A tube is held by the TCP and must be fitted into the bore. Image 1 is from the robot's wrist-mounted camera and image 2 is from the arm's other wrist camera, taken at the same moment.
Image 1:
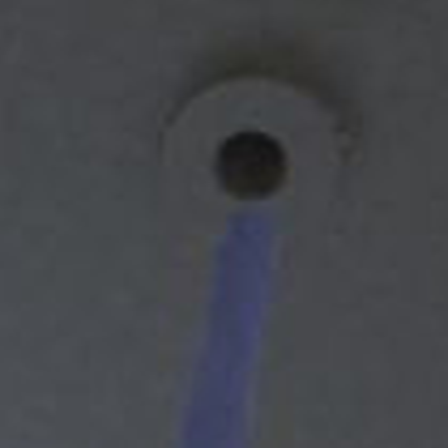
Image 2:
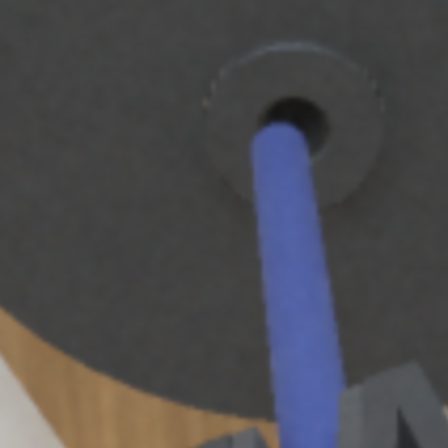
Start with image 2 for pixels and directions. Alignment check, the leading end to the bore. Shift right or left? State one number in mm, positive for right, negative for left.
1.7
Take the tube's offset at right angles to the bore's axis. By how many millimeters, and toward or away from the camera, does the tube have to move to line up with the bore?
2.7 mm away from the camera.
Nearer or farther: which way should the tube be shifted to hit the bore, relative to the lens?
Farther
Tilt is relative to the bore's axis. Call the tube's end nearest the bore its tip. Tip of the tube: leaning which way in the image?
Left
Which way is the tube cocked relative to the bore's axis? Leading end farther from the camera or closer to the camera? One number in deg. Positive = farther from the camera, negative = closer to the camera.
2
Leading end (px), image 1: (250, 234)
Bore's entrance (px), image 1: (251, 165)
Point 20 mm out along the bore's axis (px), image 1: (248, 236)
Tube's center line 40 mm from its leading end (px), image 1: (218, 408)
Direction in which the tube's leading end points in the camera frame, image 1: [0.11, -0.49, 0.86]
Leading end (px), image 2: (279, 150)
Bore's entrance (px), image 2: (294, 131)
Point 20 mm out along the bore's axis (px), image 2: (293, 203)
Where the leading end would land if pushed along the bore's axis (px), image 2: (279, 109)
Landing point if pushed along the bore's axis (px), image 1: (252, 191)
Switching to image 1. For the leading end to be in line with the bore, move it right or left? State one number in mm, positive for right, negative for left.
-0.2
